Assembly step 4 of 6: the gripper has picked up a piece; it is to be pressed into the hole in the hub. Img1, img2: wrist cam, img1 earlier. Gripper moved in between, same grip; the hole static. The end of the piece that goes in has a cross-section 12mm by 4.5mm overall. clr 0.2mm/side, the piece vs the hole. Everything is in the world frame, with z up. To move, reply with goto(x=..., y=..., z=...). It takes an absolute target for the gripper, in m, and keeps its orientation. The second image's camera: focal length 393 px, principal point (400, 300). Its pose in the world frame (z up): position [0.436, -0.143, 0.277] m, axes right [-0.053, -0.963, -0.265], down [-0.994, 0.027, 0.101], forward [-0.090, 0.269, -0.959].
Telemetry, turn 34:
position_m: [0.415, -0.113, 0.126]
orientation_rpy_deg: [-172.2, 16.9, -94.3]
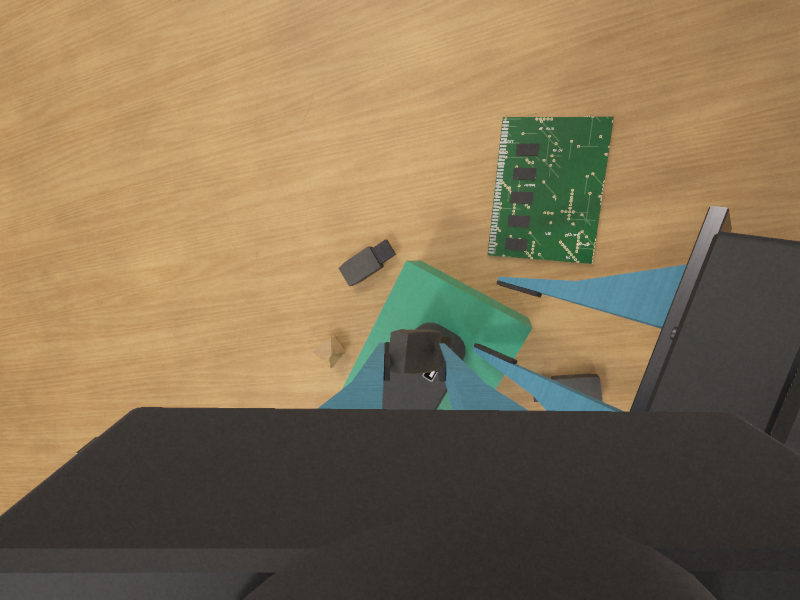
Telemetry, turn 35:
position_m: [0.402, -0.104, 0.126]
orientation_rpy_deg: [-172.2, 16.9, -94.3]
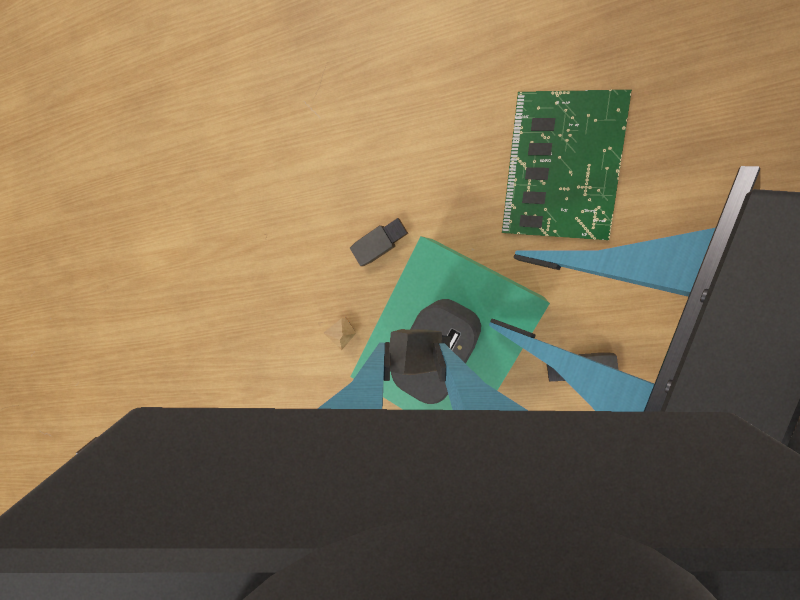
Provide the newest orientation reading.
[-172.2, 16.9, -94.3]
